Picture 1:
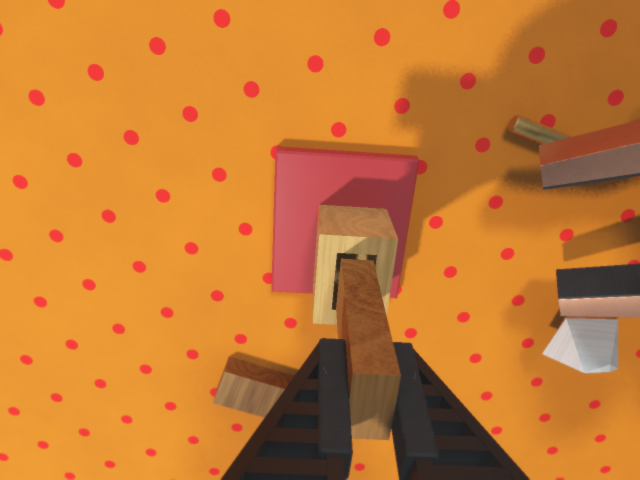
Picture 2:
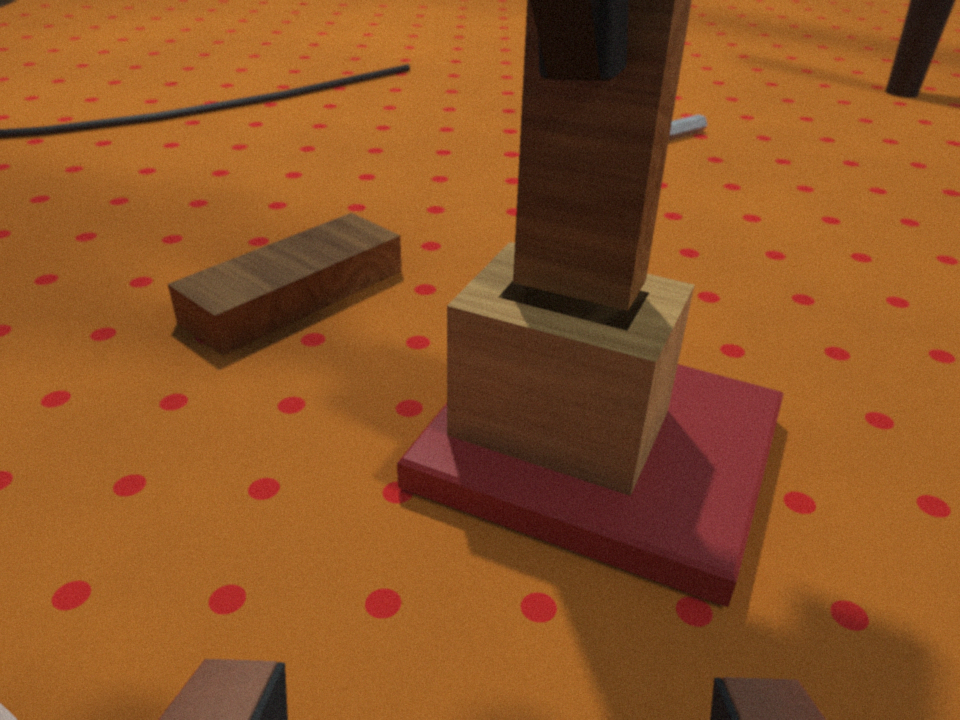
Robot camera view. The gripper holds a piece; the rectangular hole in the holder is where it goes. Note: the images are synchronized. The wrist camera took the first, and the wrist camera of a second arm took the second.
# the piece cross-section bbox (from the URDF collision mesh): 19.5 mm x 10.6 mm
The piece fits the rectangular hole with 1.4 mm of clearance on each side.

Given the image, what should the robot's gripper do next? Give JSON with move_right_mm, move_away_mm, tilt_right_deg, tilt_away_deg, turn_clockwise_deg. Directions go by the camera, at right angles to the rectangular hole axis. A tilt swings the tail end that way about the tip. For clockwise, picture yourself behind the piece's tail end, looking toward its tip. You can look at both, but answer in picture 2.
{"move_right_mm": -0.6, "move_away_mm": 0.1, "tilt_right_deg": 0, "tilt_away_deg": 0, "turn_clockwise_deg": 0}

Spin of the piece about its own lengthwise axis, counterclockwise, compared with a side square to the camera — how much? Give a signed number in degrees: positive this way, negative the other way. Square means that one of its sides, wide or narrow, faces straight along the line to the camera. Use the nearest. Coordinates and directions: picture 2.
-16
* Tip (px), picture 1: (354, 285)
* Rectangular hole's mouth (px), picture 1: (353, 283)
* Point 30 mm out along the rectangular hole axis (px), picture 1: (361, 336)
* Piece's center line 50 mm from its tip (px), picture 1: (369, 392)
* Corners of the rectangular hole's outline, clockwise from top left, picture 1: (336, 252), (377, 255), (369, 311), (331, 309)
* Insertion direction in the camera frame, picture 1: [-0.01, -0.42, 0.91]
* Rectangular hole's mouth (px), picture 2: (574, 294)
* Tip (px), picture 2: (579, 281)
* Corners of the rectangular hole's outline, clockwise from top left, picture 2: (527, 263), (649, 292), (627, 330), (497, 297)
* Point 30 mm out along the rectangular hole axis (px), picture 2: (594, 116)
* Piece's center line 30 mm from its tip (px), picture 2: (599, 98)
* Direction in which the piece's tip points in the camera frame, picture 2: [-0.02, 0.81, 0.58]
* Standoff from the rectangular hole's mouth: 2.6 mm
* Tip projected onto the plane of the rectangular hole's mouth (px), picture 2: (578, 295)
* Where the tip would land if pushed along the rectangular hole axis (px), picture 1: (353, 281)

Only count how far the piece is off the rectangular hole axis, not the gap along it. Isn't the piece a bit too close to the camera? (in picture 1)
Yes

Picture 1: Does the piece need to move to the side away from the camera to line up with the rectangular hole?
Yes
